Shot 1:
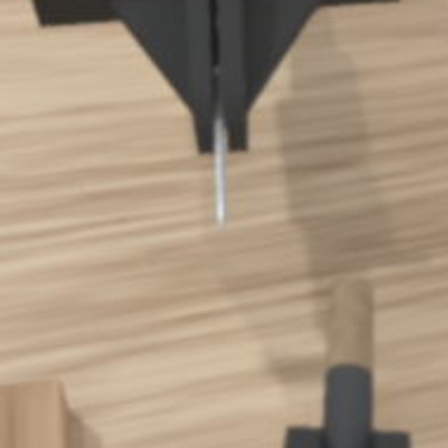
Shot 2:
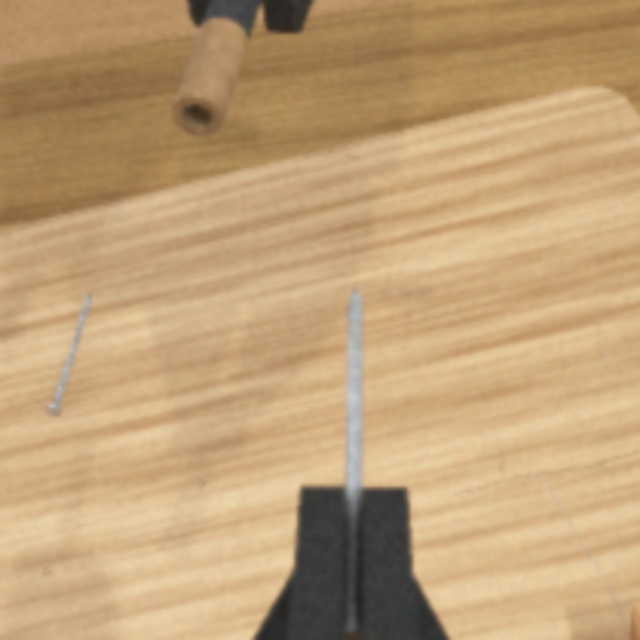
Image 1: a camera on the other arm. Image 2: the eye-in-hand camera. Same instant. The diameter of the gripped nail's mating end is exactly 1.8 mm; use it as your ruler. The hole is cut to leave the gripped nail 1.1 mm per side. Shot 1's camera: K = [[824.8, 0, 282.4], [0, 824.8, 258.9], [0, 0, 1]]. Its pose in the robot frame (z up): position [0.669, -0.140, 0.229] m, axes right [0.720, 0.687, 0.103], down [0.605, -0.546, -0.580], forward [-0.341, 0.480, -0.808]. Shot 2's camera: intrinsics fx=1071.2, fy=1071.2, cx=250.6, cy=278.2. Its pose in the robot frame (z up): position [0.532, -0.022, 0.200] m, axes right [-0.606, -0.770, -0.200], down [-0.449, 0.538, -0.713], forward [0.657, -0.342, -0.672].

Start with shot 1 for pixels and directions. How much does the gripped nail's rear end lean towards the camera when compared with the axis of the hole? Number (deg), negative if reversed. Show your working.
Tip at x=221, y=228
30 mm back along its center line: x=219, y=116
If it were straight, that would be at x=240, y=122
The difference has a component of 5.5 px nearer to the camera
At about 3.95 px/mm, that's 5.5 / 3.95 = 1.4 mm
Its rear end leans asin(1.4 / 30) = 3° that way, so its tip points further from the camera
Answer: +3
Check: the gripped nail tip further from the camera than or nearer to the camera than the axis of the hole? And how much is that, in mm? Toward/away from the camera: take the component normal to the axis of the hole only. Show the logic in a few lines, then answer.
Shot 1: tip at x=221, y=228, hole at x=351, y=291
Shot 2: tip at x=355, y=287, hole at x=196, y=116
Let g be the gap along the axis, d the offset away from shot 1's camera, and s the offset to the right in shot 1
s ≈ -22.3 mm
In shot 1 it looks 10.6 mm out along the axis: 0.76 g - 0.64 d - 0.07 s = 10.6
In shot 2 it looks 12.6 mm out along the axis: 0.72 g + 0.62 d + 0.31 s = 12.6
Solving: g = 19.4 mm, d = 8.9 mm
Answer: 8.9 mm further
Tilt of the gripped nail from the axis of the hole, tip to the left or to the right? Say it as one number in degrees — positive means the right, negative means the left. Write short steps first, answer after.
Tip at x=221, y=228
30 mm back along its center line: x=219, y=116
If it were straight, that would be at x=240, y=122
The difference has a component of 21.2 px to the left
At about 4.97 px/mm, that's 21.2 / 4.97 = 4.3 mm
Its rear end leans asin(4.3 / 30) = 8° that way, so its tip points to the right
Answer: +8
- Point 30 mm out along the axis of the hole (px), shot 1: x=354, y=163
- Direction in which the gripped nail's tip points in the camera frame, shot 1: [0.06, 0.77, -0.63]
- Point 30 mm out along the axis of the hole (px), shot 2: x=134, y=301
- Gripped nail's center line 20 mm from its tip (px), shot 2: x=354, y=429
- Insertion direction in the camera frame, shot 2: [0.20, -0.77, 0.60]
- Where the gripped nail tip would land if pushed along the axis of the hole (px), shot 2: x=377, y=169
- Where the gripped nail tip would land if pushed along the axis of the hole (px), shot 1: x=206, y=313
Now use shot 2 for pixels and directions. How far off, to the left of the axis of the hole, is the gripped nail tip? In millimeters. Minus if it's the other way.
-24.1
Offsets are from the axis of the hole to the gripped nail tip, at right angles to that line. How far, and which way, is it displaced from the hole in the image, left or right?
24.1 mm right
